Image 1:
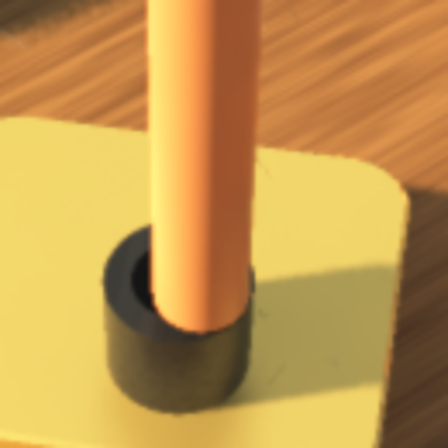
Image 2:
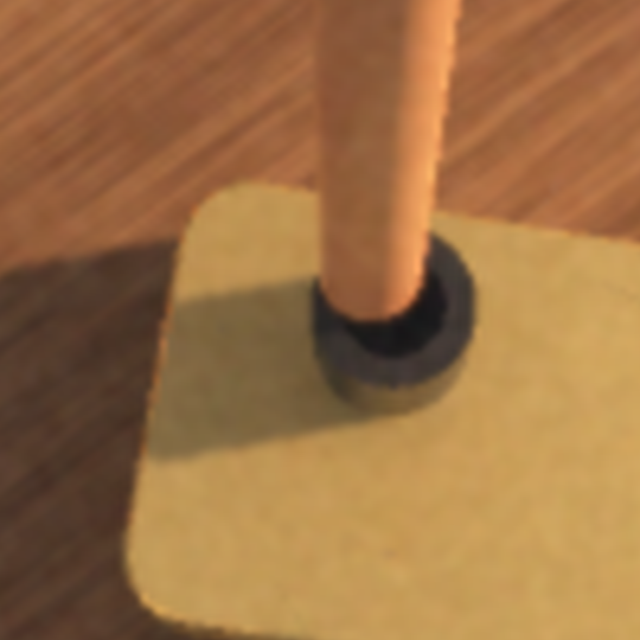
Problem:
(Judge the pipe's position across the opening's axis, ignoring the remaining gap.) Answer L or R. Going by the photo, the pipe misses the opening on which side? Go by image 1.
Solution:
R
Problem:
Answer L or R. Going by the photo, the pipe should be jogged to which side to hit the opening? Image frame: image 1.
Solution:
L
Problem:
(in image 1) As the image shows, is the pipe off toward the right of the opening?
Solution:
Yes
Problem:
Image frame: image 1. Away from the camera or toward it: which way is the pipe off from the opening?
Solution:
toward
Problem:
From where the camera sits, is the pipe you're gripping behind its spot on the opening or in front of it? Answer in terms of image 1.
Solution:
In front
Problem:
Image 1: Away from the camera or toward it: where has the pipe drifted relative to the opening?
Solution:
Toward it
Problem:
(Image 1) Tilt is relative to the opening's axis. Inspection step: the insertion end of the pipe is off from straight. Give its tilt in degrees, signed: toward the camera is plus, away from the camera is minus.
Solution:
-2°
